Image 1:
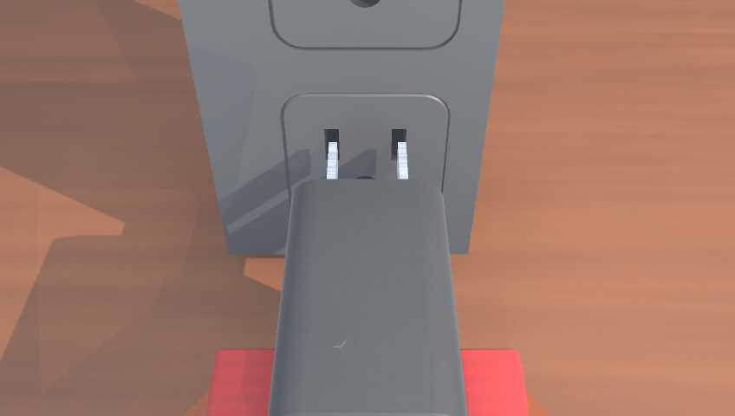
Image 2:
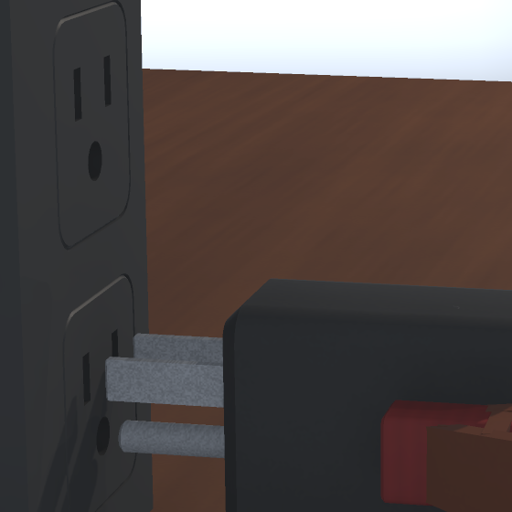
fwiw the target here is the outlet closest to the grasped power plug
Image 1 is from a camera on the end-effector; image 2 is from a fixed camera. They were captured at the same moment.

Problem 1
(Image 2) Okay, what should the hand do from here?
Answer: It's lined up and straight, so push it straight in.
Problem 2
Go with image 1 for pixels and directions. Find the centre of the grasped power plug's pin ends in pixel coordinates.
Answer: [367, 174]
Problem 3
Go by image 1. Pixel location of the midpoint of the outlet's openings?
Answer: [365, 165]
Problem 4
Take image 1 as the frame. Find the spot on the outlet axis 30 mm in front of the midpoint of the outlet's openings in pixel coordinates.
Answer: [365, 283]
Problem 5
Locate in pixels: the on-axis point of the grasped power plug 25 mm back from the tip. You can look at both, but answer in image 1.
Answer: [367, 273]
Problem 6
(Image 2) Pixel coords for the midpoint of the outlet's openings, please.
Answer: [102, 399]
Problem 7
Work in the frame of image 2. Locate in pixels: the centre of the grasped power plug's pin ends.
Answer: [121, 398]
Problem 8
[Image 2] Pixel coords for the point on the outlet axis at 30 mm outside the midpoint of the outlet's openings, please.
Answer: [294, 410]
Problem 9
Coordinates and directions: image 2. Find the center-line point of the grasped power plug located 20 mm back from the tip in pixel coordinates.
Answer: [249, 406]
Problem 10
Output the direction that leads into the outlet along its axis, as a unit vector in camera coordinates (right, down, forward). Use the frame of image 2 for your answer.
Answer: [-0.99, -0.04, 0.16]
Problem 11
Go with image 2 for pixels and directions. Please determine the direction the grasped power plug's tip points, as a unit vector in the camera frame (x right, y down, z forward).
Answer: [-0.99, -0.04, 0.16]
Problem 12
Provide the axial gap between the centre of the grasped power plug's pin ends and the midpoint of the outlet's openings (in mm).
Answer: 2.9
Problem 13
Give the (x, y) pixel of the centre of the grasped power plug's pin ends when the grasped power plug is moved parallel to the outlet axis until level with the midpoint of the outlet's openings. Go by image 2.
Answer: [103, 397]
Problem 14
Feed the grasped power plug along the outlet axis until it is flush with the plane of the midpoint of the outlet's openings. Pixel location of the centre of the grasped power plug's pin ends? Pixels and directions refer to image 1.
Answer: [367, 164]
